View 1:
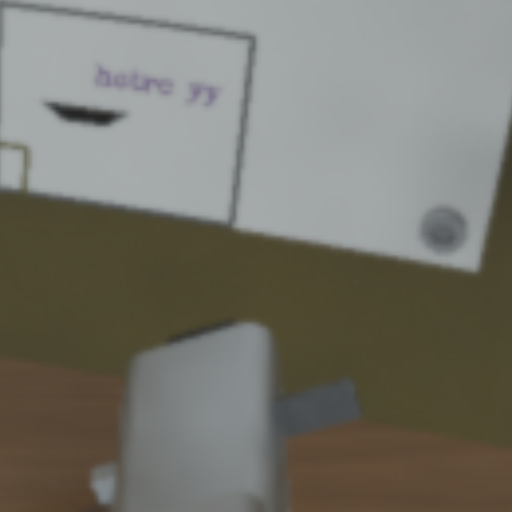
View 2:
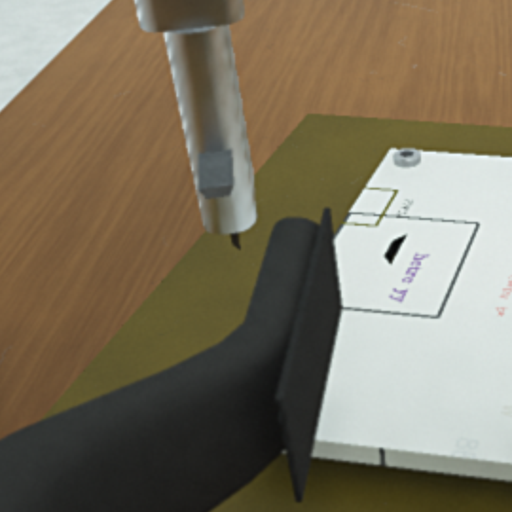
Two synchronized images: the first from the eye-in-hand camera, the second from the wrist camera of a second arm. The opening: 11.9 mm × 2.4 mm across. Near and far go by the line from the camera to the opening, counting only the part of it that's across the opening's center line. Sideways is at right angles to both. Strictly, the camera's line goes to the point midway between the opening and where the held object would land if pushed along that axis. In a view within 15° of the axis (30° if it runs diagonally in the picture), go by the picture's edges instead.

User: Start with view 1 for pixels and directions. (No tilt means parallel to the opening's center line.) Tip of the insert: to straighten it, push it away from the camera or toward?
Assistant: Toward
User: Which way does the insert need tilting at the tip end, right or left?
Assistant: Right
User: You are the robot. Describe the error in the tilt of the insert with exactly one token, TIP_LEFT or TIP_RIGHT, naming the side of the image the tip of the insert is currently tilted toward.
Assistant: TIP_LEFT
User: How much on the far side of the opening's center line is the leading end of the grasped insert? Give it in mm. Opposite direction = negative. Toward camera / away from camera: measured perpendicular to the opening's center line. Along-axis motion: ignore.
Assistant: 15
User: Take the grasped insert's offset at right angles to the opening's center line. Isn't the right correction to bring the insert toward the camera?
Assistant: Yes
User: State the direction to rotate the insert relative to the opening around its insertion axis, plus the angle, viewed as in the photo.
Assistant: clockwise, 24.5°
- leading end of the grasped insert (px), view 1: (202, 332)
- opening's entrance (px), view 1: (84, 115)
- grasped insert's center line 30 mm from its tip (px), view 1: (200, 468)
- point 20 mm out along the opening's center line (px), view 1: (43, 183)
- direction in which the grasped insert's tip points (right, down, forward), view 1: [0.01, -0.59, 0.81]
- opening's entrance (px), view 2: (393, 248)
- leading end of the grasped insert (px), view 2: (235, 235)
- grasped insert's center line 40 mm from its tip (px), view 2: (199, 37)
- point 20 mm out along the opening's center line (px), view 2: (387, 156)
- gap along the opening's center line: 13 mm
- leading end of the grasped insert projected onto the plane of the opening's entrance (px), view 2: (244, 295)
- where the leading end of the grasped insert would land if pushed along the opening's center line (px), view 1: (219, 283)
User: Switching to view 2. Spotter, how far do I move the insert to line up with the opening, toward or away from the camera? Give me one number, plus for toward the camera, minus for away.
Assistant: -10 mm
